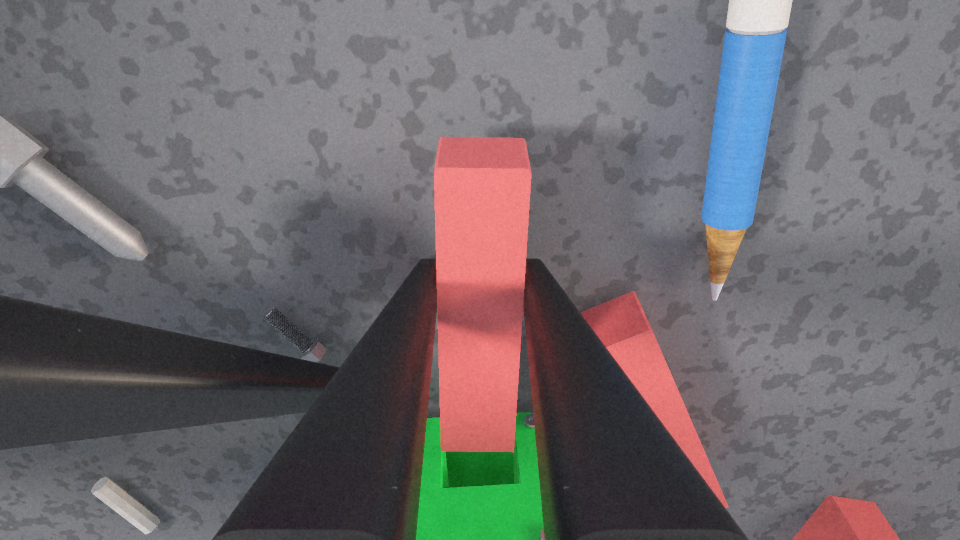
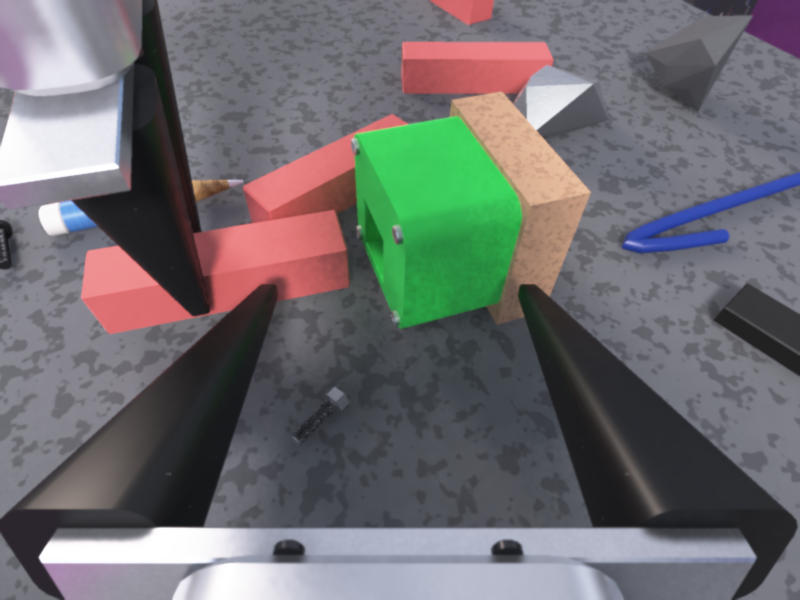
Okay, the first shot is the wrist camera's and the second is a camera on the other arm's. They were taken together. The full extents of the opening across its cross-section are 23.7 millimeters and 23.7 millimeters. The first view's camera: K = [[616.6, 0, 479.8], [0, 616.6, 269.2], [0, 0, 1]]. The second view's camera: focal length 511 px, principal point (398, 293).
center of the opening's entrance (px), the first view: (479, 454)
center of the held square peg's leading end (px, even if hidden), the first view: (477, 426)
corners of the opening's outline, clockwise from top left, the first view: (443, 429), (512, 425), (519, 482), (442, 486)
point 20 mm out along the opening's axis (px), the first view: (476, 409)
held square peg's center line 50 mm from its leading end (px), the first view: (479, 293)
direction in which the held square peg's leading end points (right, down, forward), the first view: [-0.02, 0.85, 0.52]
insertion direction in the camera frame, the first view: [0.04, 0.85, 0.53]
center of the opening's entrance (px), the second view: (373, 241)
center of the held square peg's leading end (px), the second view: (343, 248)
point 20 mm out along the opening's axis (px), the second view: (324, 252)
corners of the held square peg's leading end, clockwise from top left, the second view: (336, 212), (347, 249), (350, 284), (339, 247)
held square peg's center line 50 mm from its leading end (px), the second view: (212, 272)
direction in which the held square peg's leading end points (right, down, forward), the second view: [0.96, -0.19, 0.18]
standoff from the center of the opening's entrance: 12.4 mm
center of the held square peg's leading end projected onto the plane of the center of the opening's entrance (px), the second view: (373, 241)
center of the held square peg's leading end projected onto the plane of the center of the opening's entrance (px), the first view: (479, 454)
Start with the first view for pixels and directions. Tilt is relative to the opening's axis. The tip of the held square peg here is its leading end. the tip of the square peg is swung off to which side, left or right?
left
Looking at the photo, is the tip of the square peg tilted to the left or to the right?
To the left.
